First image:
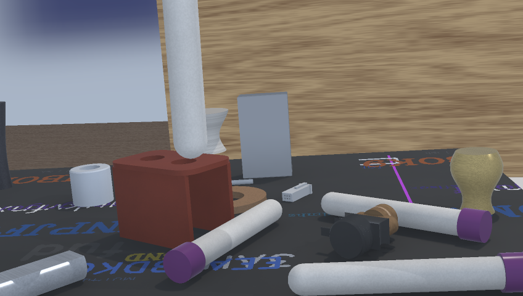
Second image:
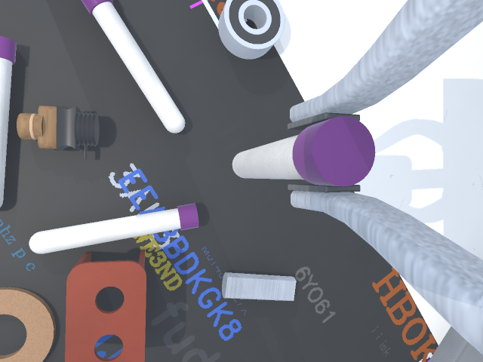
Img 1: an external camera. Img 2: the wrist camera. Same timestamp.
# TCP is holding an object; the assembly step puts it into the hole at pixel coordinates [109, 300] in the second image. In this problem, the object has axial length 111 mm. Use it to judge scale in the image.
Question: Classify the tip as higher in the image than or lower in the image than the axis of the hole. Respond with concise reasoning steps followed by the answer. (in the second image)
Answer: Tip at x=242, y=165, hole at x=109, y=300
Gap along the axis ≈ 23.1 mm
Pushed straight in, it lands at x=233, y=166
Its miss has a component of 128.5 px toward the top of the picture
Scale that way ≈ 1.62 px/mm
Offset = 128.5 / 1.62 = 79.3 mm
Final answer: higher
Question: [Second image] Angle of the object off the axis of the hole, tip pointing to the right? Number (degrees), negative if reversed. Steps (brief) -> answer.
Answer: Tip at x=242, y=165
50 mm back along its center line: x=269, y=161
If it were straight, that would be at x=272, y=161
The difference has a component of 2.4 px to the left
At about 2.18 px/mm, that's 2.4 / 2.18 = 1.1 mm
Its rear end leans asin(1.1 / 50) = 1° that way, so its tip points to the right
Final answer: 1
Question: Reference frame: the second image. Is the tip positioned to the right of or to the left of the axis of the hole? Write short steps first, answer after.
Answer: Tip at x=242, y=165, hole at x=109, y=300
Gap along the axis ≈ 23.1 mm
Pushed straight in, it lands at x=233, y=166
Its miss has a component of 123.7 px to the right
Scale that way ≈ 1.66 px/mm
Offset = 123.7 / 1.66 = 74.5 mm
Final answer: right
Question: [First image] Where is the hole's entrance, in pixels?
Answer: x=183, y=161
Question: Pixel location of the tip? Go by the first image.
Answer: x=191, y=158
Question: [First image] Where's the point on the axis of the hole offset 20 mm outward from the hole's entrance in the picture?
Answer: x=180, y=129
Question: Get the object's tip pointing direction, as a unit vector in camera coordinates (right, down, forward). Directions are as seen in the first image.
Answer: [0.06, 0.99, 0.16]
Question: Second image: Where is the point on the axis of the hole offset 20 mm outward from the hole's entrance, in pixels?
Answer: x=105, y=313
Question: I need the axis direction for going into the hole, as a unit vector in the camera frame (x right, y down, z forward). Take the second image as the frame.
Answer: [-0.25, -0.01, 0.97]
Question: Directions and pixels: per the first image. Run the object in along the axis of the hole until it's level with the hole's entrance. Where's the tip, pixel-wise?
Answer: x=196, y=207
